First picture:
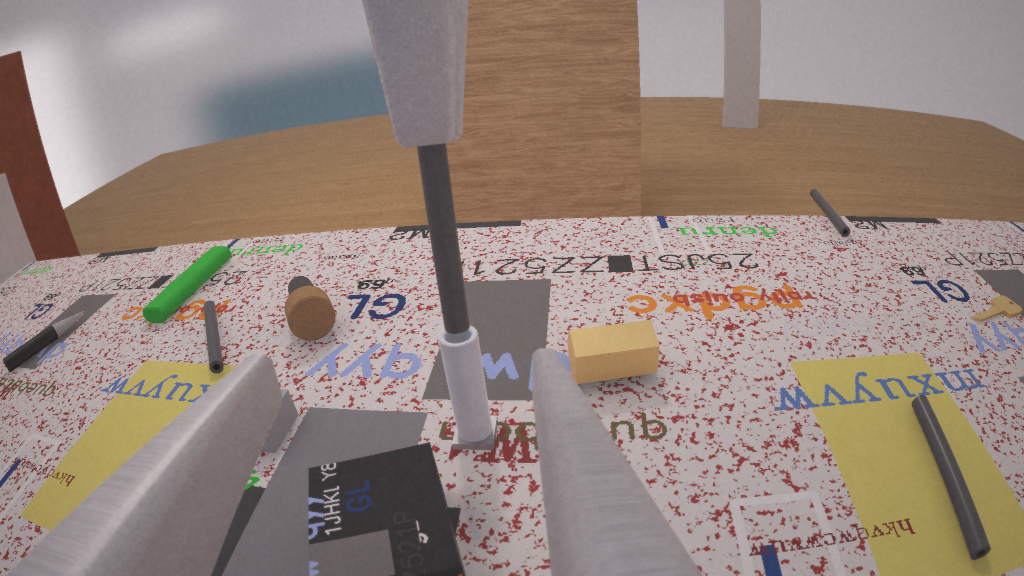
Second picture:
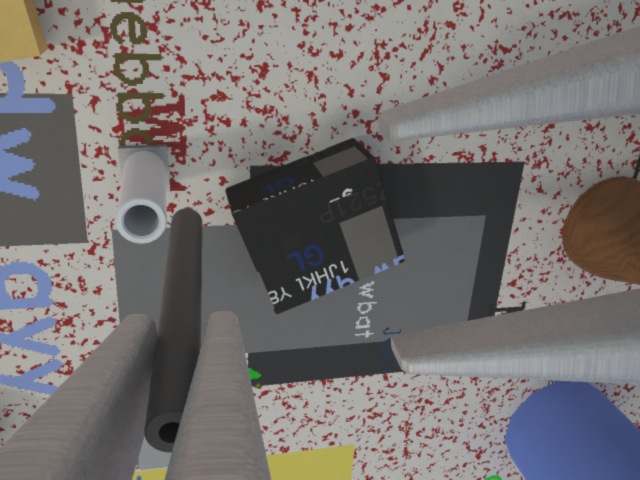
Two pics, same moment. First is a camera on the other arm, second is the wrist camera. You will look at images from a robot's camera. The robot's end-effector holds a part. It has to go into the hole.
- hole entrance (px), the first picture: x=457, y=334
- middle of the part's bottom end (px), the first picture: x=457, y=327
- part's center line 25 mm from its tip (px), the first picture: x=446, y=256
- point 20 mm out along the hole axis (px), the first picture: x=449, y=286
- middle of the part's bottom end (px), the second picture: x=186, y=222
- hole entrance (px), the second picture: x=141, y=221
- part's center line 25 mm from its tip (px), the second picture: x=184, y=263
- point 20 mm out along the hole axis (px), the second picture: x=139, y=250
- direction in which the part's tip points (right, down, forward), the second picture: [-0.17, -0.41, 0.89]
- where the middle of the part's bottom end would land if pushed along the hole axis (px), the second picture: x=185, y=207
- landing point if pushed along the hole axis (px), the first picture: x=462, y=355
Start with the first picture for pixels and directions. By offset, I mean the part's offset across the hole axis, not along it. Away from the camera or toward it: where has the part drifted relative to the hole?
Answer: Toward it
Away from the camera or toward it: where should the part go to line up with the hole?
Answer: Away from it
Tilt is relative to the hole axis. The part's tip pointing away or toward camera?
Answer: toward
